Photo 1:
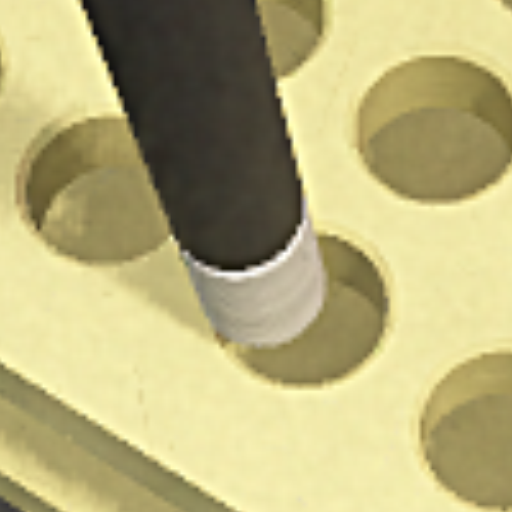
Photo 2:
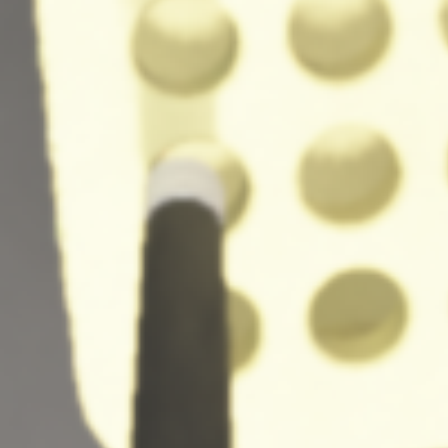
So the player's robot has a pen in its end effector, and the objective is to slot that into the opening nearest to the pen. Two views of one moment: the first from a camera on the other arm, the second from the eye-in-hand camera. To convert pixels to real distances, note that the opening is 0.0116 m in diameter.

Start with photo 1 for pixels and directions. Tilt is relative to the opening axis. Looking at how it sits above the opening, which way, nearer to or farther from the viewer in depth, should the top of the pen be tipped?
Away from the viewer
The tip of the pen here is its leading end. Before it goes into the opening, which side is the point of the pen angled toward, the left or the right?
It's angled toward the right.
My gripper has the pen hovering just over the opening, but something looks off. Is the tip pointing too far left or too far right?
Too far right.
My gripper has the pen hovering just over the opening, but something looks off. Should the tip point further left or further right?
Further left.
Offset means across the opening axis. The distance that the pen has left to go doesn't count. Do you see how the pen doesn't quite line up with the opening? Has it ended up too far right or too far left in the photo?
It's ended up too far left.
